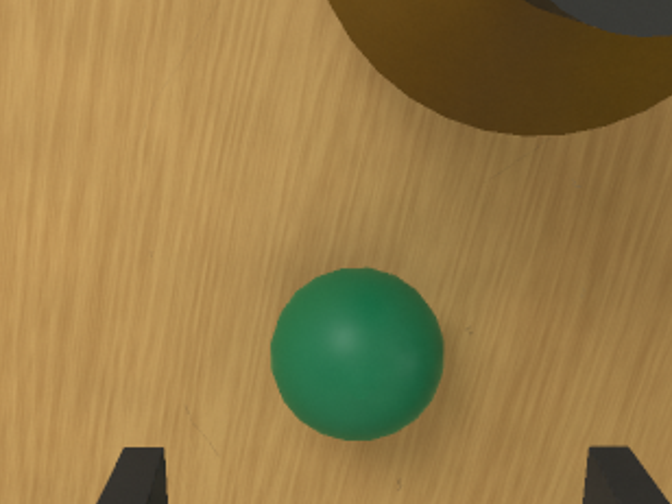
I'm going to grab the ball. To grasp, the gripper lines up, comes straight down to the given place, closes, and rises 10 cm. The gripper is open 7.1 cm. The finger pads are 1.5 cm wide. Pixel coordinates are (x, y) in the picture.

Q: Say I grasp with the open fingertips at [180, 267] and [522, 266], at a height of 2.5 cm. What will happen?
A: It slips out as the fingers close.
